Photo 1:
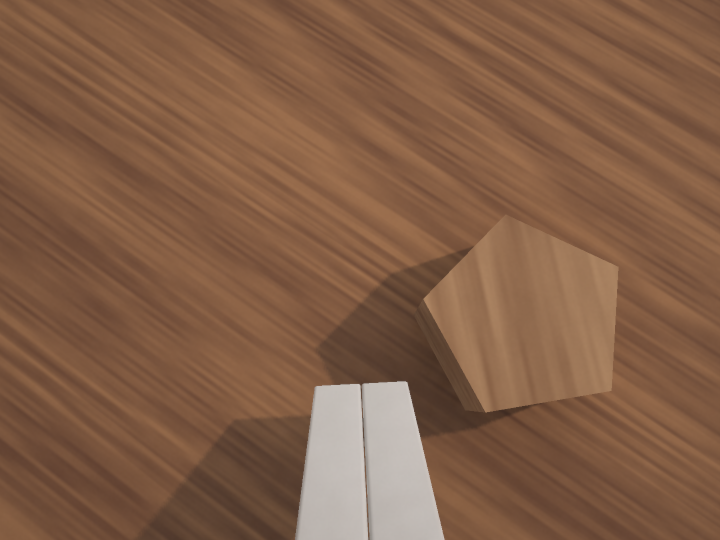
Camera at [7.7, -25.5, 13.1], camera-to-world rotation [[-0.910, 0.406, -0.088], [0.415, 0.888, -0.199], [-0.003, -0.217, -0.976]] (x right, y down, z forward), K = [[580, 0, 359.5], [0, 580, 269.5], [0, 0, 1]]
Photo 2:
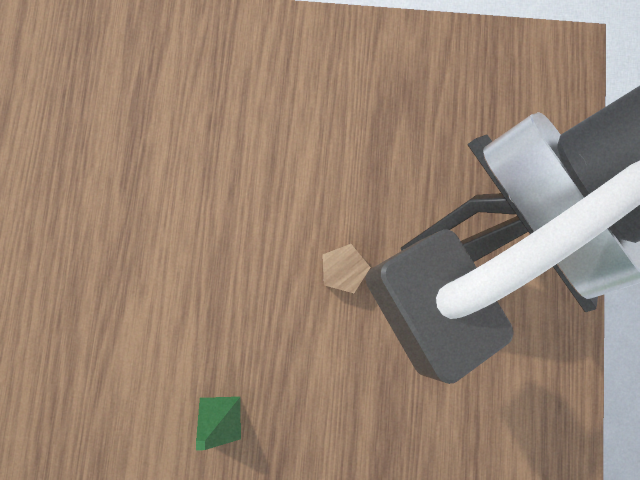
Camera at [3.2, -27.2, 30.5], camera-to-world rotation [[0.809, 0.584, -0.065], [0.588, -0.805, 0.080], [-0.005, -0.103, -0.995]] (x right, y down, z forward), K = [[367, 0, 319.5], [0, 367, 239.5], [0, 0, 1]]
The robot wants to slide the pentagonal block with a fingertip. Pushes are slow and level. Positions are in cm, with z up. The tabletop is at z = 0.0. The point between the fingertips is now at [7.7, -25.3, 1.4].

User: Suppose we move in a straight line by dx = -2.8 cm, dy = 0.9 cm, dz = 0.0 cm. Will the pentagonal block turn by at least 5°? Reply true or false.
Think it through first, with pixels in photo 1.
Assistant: The push goes from [362, 407] to [510, 390].
In photo 1, it goes mostly right.
The center of mass is at [514, 321]. Projected to the push's height, it's at [518, 319].
The push's line passes below the center of mass.
Pushing right, below the center of mass, turns it counterclockwise.
Answer: true

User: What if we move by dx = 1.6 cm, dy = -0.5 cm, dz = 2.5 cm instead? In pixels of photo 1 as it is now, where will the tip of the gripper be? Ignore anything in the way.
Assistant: [252, 423]
